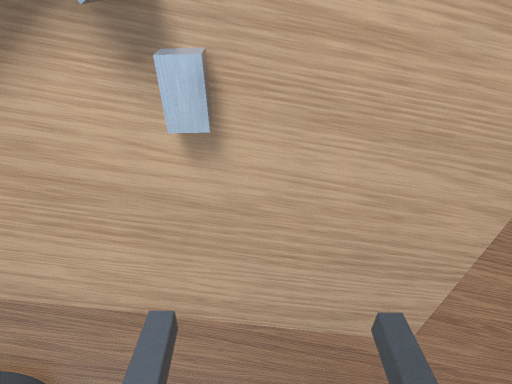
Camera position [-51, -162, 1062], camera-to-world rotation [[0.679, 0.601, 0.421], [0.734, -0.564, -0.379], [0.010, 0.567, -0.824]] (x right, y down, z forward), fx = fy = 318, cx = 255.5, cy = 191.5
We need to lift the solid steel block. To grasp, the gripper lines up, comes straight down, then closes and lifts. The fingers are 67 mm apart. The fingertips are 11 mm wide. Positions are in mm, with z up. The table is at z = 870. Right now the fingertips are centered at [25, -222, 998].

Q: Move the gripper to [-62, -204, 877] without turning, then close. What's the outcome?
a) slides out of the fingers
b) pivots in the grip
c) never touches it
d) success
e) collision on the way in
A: c

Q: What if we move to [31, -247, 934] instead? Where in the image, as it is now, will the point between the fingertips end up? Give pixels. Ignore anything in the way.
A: [241, 237]

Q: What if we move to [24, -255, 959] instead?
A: [217, 274]
